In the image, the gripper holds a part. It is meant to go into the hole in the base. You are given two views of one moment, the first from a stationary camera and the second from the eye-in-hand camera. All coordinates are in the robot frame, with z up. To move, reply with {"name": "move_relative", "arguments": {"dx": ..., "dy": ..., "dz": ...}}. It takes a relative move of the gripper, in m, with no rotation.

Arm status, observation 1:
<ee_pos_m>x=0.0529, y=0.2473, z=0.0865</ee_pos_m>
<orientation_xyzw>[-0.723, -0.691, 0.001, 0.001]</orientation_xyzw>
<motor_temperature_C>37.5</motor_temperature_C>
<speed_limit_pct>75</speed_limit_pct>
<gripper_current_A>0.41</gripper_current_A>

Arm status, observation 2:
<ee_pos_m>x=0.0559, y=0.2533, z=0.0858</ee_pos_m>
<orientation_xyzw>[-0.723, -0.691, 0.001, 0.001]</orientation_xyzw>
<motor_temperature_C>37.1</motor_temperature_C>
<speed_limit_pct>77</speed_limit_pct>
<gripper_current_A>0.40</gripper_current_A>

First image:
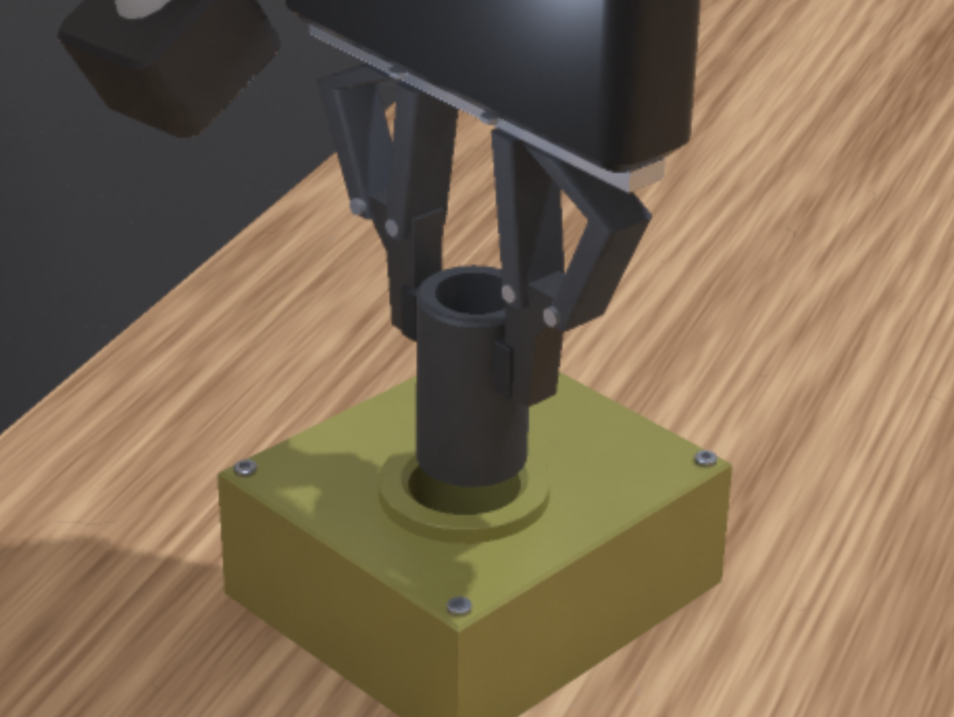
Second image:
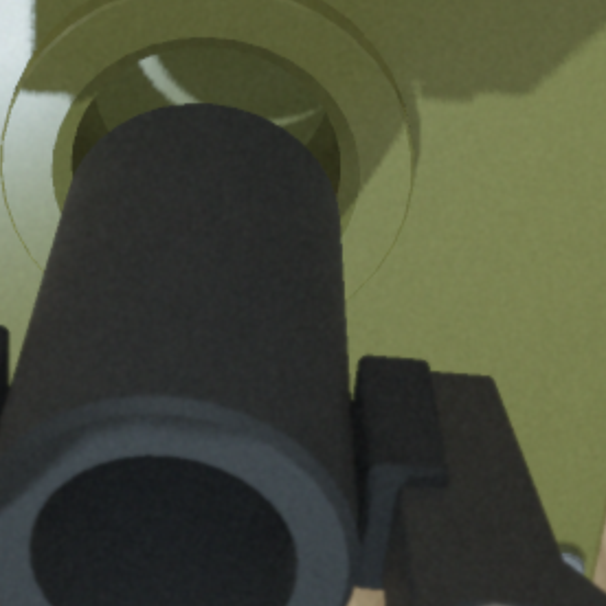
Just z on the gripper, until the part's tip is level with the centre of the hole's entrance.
{"name": "move_relative", "arguments": {"dx": 0.0000, "dy": 0.0000, "dz": -0.0067}}
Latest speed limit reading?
77%
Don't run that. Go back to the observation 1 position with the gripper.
{"name": "move_relative", "arguments": {"dx": -0.0030, "dy": -0.0060, "dz": 0.0007}}
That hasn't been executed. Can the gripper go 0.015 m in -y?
{"name": "move_relative", "arguments": {"dx": 0.0000, "dy": -0.0150, "dz": 0.0000}}
